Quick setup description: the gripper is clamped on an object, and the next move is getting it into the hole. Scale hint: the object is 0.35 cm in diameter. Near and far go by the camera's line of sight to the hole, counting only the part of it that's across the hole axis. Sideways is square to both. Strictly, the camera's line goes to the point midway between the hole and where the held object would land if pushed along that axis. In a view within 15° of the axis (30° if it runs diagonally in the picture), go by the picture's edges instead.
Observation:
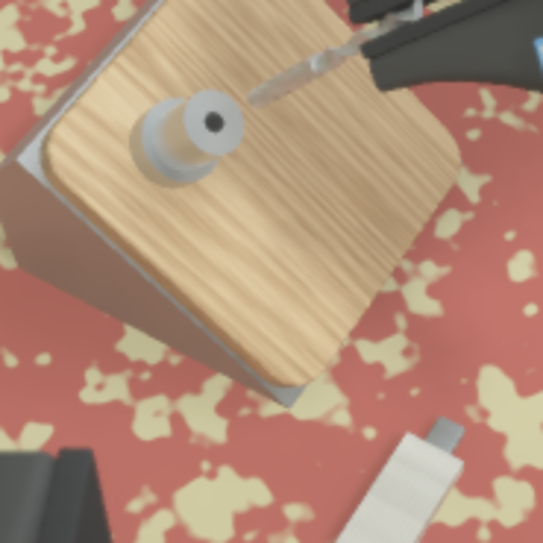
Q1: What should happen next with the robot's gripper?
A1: It's lined up and straight, so guide it straight in.
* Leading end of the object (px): (255, 99)
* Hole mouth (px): (214, 122)
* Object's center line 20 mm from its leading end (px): (315, 66)
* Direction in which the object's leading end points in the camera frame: [-0.54, 0.16, 0.82]
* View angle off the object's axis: 32 degrees
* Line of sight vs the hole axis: 30 degrees
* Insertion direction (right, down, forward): [-0.54, 0.16, 0.82]
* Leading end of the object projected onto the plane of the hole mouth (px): (214, 122)
